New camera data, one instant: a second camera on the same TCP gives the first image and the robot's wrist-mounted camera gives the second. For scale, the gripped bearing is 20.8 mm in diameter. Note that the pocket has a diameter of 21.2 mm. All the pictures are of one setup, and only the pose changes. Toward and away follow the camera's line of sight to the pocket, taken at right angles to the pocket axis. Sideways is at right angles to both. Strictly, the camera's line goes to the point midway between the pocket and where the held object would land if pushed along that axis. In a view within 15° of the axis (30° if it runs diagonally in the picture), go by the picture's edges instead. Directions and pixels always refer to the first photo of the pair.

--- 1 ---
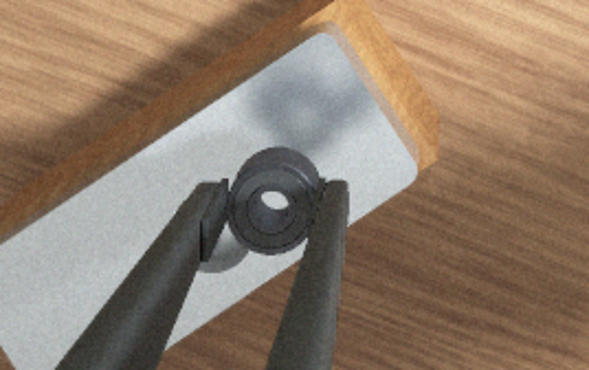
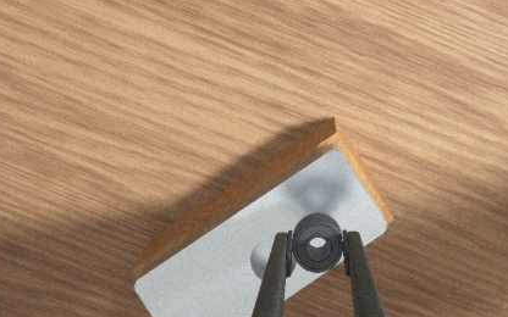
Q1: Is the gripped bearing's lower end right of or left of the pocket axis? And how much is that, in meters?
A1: right, 0.0109 m
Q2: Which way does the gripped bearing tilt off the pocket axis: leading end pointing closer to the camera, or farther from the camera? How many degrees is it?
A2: farther, 1°
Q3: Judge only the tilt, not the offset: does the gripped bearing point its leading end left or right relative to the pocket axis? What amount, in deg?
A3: 0°
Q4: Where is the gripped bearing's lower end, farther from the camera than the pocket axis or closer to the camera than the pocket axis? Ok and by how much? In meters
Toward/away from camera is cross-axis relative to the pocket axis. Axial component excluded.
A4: closer, 0.0253 m
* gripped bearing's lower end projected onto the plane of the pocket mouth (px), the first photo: (291, 154)

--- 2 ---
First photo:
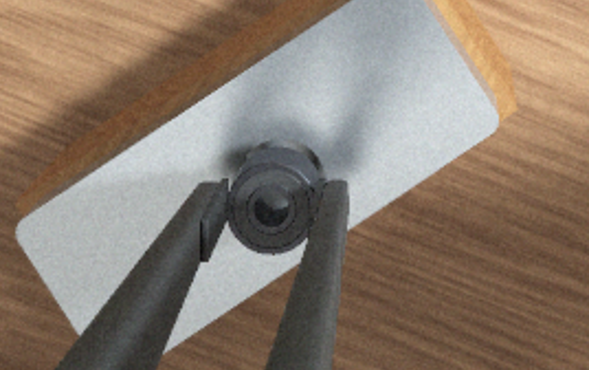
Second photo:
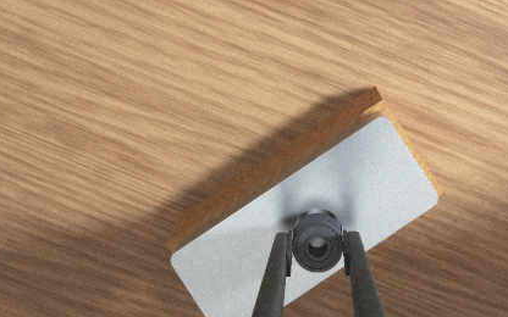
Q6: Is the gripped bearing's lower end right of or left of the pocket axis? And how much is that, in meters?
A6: 0.0000 m
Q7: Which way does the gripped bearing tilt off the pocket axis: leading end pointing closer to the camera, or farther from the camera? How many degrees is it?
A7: 0°
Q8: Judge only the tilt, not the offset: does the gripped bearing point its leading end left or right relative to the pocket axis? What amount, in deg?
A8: 0°
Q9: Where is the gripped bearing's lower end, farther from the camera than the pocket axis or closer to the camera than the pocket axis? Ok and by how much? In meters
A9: 0.0000 m
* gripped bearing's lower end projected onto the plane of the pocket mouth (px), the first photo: (281, 183)

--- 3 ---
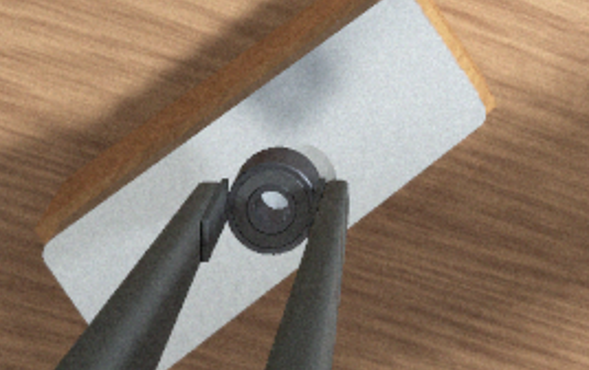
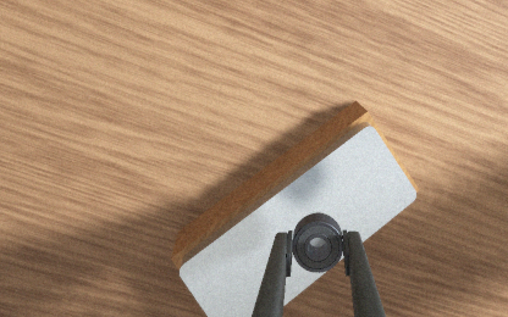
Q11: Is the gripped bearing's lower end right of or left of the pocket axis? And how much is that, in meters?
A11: left, 0.0043 m
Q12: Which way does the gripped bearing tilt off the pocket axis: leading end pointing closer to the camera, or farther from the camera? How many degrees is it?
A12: closer, 4°
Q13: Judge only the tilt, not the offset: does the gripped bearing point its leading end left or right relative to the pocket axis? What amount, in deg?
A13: right, 9°
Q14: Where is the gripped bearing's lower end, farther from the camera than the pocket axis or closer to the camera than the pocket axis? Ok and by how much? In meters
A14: closer, 0.0124 m
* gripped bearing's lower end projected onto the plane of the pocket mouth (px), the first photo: (284, 136)

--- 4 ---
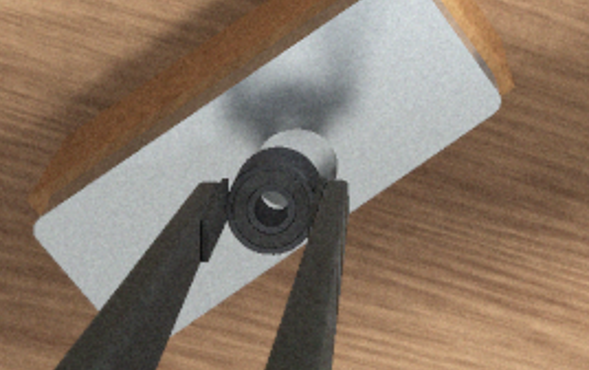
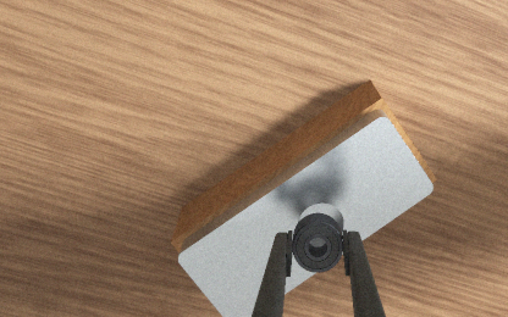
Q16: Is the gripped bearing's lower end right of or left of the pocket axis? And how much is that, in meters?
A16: left, 0.0031 m
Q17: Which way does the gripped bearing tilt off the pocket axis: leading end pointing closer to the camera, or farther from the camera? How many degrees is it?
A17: farther, 6°
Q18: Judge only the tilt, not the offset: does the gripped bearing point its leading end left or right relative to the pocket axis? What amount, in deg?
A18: right, 6°
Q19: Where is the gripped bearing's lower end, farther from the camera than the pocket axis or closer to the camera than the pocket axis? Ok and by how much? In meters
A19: closer, 0.0028 m
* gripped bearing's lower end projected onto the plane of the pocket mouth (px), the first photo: (284, 157)

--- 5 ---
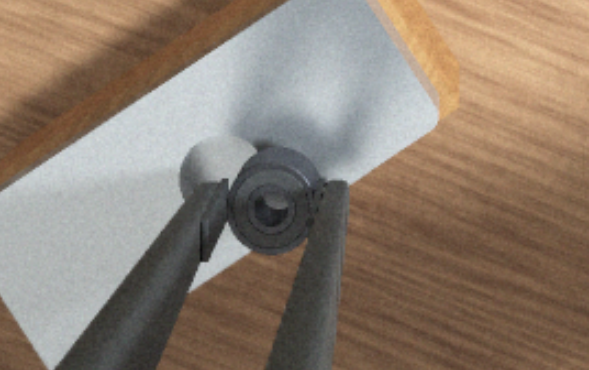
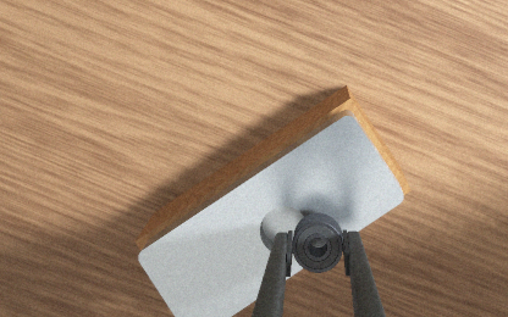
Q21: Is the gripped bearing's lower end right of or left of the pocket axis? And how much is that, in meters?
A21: right, 0.0134 m
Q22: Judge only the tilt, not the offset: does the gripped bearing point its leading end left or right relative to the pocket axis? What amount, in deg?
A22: right, 3°
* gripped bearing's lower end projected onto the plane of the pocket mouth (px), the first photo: (283, 178)

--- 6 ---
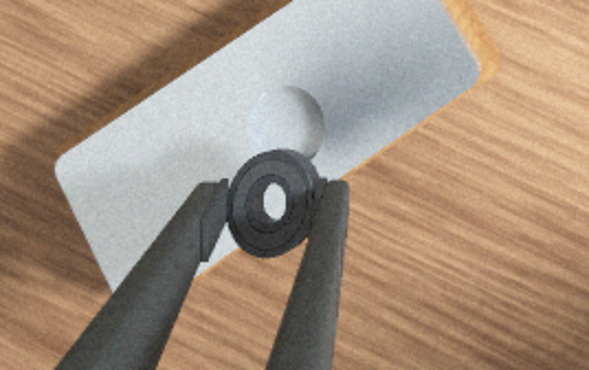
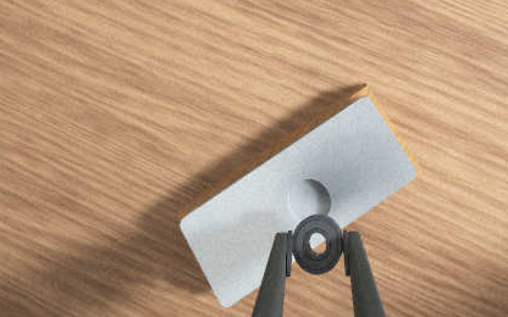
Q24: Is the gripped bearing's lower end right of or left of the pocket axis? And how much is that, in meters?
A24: right, 0.0063 m
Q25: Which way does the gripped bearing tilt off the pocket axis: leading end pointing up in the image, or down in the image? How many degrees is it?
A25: down, 14°
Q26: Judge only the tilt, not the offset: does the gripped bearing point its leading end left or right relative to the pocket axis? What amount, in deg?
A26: right, 5°
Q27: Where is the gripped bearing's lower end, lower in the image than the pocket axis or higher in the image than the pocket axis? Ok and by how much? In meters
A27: lower, 0.0070 m
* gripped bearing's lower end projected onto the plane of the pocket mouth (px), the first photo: (308, 156)
